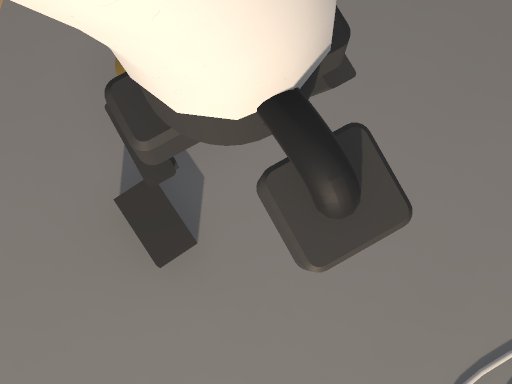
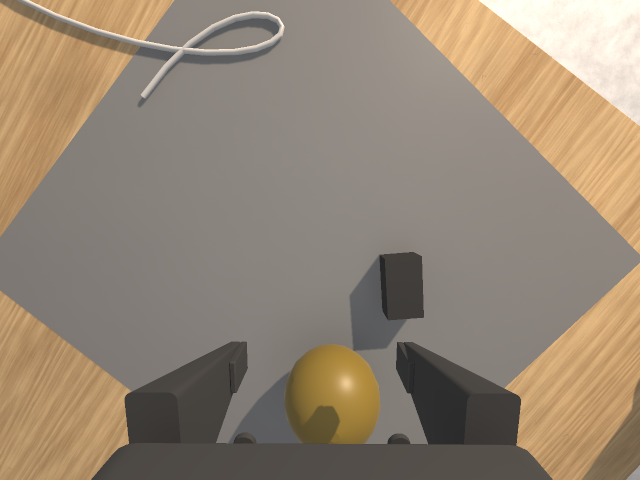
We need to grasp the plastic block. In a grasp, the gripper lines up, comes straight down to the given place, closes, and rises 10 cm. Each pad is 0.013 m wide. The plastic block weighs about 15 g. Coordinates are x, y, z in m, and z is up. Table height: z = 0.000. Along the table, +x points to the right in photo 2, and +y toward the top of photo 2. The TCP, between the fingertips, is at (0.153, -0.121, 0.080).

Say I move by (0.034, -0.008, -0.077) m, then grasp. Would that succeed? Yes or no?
No

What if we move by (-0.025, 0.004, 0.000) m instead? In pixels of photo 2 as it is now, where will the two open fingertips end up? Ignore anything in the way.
(189, 344) and (338, 345)
